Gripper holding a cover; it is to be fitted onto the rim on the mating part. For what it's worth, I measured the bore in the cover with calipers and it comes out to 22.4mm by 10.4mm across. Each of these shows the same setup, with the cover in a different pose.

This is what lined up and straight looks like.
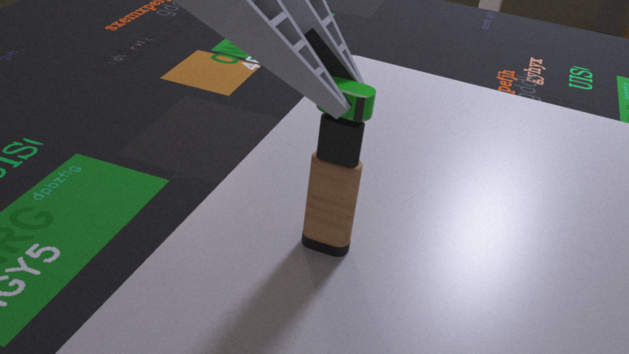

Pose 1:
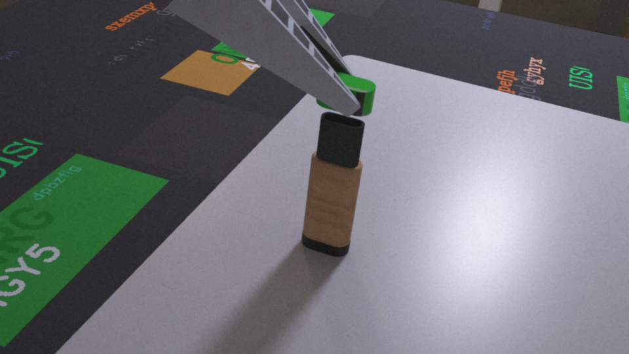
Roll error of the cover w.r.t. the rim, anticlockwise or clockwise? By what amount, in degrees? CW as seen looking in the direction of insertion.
0°
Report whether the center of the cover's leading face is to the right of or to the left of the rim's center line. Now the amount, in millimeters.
0 mm
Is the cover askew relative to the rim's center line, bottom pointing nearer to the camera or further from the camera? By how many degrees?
1° further
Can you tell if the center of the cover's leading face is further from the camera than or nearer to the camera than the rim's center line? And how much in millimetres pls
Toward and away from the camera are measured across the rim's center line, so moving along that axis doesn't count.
0 mm
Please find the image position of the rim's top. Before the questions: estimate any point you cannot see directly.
(342, 119)

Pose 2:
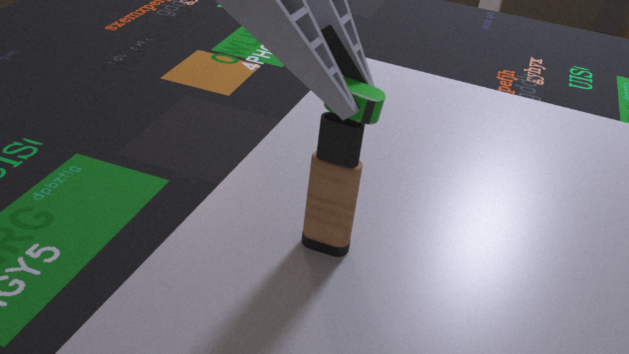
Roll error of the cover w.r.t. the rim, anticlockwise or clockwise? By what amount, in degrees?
2° anticlockwise
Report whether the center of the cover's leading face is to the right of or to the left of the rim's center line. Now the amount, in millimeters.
3 mm right
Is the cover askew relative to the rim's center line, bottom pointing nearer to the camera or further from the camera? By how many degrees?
1° further
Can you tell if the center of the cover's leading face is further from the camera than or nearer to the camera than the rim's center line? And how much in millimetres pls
1 mm nearer
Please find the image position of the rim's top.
(342, 119)

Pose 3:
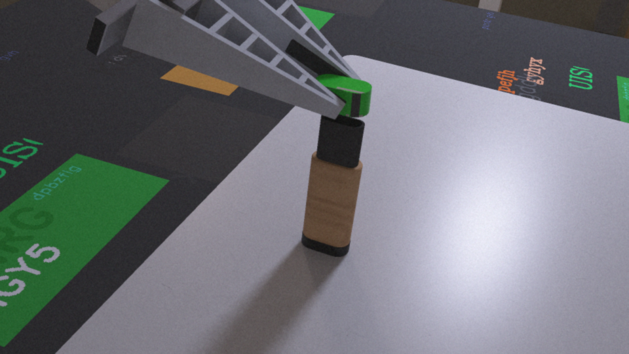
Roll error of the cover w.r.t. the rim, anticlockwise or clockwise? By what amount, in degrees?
0°
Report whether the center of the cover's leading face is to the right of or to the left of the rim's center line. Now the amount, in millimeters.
2 mm left
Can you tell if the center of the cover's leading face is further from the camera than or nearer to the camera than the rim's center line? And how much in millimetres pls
2 mm further
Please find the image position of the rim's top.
(342, 119)

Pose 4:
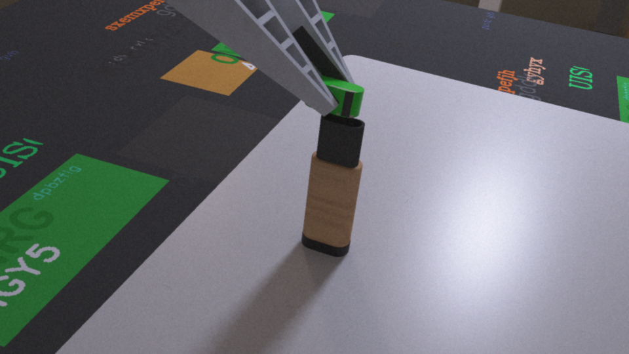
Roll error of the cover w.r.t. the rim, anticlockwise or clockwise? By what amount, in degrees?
0°
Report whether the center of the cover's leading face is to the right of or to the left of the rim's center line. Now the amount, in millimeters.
6 mm left
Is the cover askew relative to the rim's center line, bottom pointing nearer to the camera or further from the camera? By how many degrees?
10° nearer
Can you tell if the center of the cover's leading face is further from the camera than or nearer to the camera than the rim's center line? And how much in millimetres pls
3 mm further
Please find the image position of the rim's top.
(342, 119)

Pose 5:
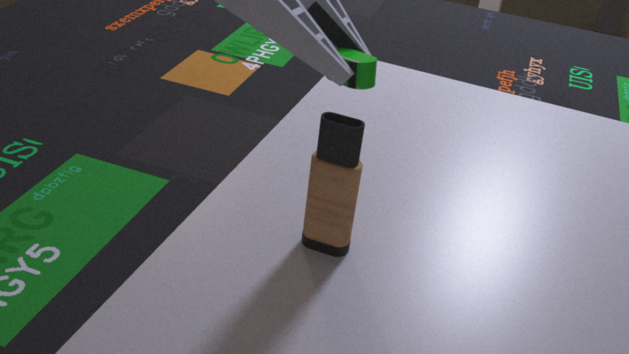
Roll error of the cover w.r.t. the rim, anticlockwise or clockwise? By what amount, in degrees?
31° clockwise
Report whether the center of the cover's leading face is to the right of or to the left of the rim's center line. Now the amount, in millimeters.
1 mm right
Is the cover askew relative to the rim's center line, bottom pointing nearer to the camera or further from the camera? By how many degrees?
8° nearer
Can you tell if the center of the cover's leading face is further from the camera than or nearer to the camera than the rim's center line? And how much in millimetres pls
6 mm further
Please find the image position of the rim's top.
(342, 119)
